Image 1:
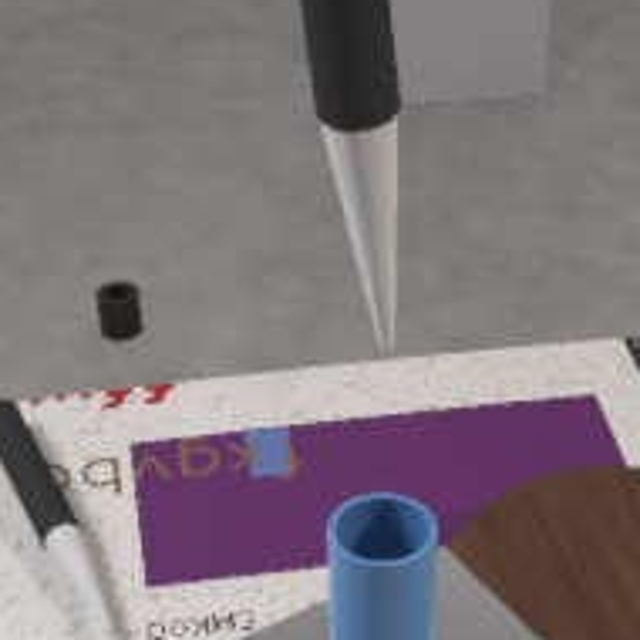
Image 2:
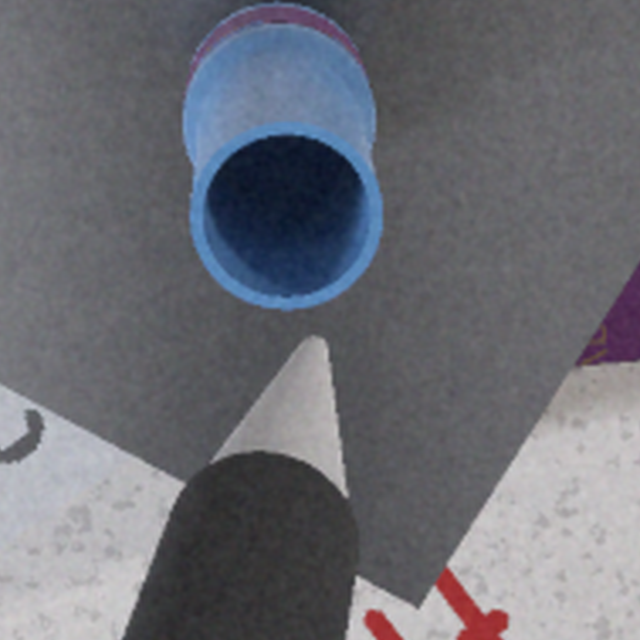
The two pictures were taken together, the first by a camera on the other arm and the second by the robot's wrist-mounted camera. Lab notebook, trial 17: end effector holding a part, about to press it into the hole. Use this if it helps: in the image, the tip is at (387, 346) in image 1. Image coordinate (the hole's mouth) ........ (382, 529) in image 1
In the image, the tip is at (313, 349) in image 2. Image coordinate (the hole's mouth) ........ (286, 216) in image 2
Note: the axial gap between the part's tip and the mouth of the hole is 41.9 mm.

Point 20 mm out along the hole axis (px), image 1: (382, 442)
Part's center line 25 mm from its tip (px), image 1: (371, 213)
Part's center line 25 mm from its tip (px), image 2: (287, 449)
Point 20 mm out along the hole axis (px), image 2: (290, 265)
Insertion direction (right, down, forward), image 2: [0.01, -0.25, 0.97]
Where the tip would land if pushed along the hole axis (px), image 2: (301, 231)
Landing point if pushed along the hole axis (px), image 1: (386, 536)
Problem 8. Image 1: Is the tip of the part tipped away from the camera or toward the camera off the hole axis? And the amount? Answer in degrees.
2° toward
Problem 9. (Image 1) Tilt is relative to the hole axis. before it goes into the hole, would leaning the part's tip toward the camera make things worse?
yes
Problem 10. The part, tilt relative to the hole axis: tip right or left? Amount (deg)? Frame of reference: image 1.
6° right
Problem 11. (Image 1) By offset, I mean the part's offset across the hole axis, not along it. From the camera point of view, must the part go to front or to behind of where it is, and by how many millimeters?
To behind, 2.1 mm
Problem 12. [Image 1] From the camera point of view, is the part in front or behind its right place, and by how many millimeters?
In front, 2.1 mm
